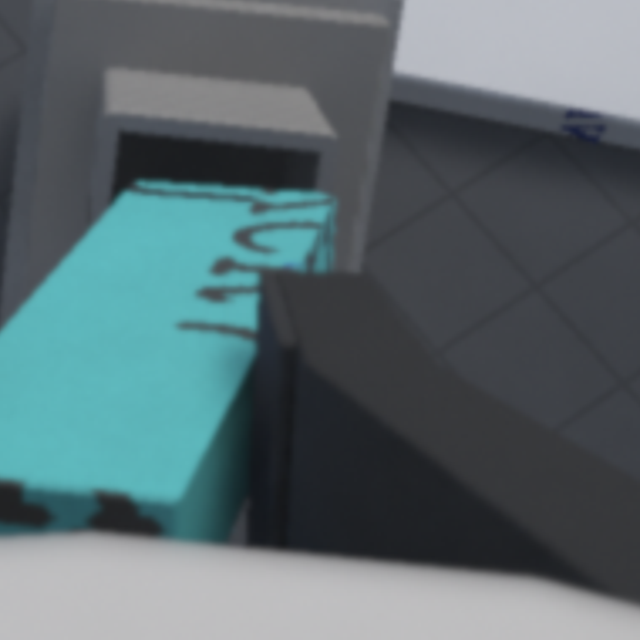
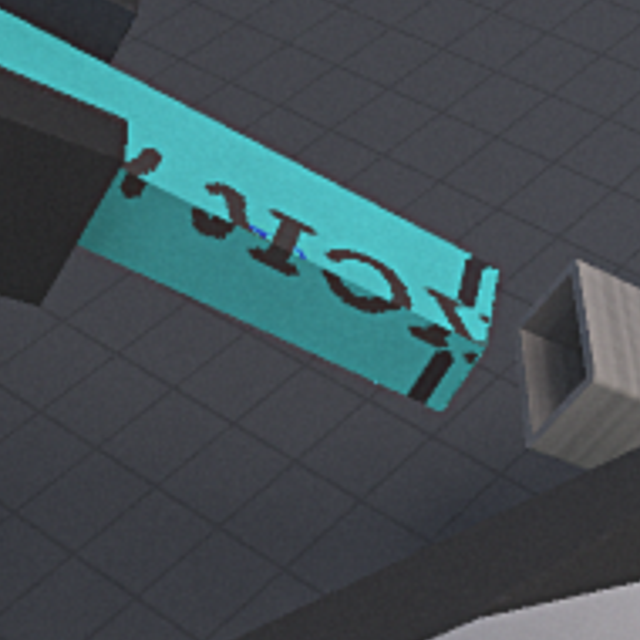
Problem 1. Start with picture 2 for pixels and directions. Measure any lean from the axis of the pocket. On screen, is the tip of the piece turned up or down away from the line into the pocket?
down
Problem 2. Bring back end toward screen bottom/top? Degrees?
Toward screen bottom, 4.3°
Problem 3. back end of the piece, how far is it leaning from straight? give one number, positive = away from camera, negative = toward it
+13.4°
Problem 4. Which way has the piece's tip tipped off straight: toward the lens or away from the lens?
Toward the lens, by 13.4°.
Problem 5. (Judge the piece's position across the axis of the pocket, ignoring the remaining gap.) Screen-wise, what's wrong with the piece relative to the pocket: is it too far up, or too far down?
It's too far down on the screen.
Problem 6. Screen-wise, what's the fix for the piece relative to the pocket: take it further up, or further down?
Take it further up on the screen.
